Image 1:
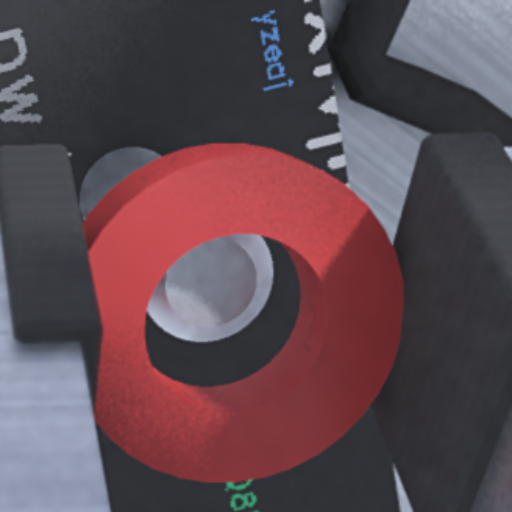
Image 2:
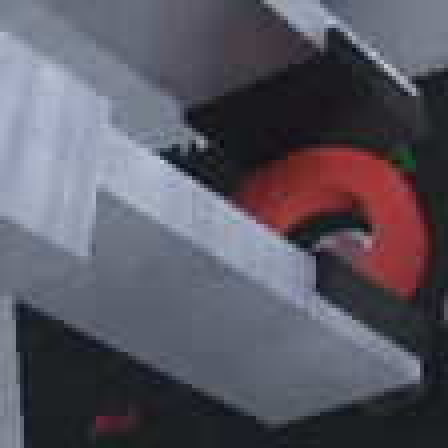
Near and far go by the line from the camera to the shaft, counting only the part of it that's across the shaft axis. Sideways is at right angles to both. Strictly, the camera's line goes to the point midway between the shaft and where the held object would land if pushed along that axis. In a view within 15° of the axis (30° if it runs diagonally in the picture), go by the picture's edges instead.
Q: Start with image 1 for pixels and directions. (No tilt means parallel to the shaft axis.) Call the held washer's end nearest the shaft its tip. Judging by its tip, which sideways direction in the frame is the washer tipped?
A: Left
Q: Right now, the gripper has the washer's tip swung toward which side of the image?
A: Left
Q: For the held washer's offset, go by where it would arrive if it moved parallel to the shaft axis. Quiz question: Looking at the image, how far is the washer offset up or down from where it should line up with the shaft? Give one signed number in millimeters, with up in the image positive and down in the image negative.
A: -1.6 mm
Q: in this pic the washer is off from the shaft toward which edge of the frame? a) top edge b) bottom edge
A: b
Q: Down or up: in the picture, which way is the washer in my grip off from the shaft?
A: down
